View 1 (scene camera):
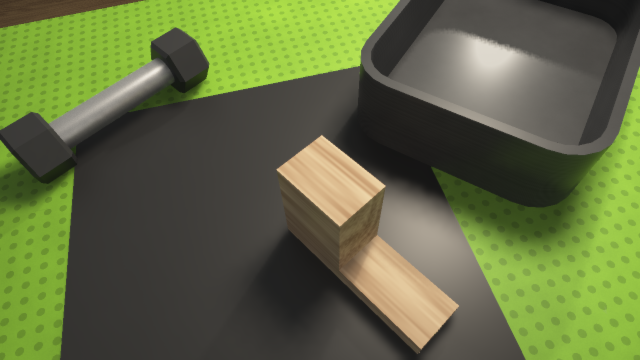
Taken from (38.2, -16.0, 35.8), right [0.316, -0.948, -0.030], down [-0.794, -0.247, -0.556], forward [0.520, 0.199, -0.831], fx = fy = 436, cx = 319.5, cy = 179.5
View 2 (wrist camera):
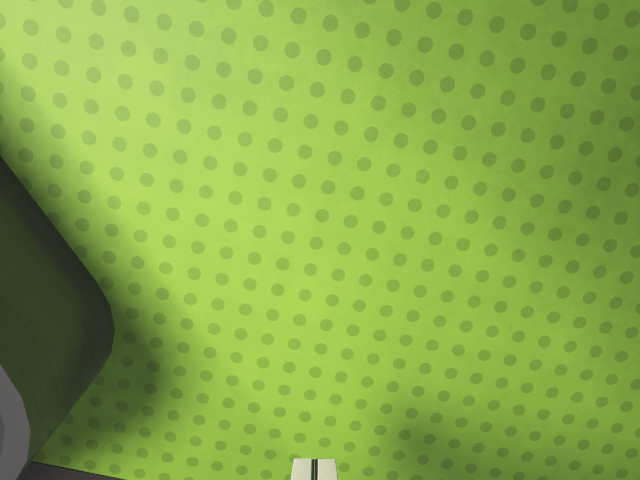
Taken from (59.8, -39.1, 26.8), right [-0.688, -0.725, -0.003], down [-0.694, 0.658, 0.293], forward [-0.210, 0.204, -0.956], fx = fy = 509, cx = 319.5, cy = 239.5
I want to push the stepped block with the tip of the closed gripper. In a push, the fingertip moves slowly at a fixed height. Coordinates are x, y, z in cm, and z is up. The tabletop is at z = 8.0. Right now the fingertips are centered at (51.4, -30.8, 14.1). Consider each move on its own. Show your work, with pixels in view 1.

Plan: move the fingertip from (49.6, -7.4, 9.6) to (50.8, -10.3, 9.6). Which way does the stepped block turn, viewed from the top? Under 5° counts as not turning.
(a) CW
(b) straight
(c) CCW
Center of mass: (343, 225)
Path: (264, 231) to (311, 227)
Looking along the push, its line passes 0.9 cm left of the center of mass.
Pushing on the left turns it clockwise.
Answer: a

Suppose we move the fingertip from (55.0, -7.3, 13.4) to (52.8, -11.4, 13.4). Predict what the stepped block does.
Center of mass: (343, 225)
Path: (286, 135) to (335, 175)
Looking along the push, its line passes 1.2 cm left of the center of mass.
Pushing on the left turns it clockwise.
Answer: It slides, and turns clockwise by about 15° (seen from above).
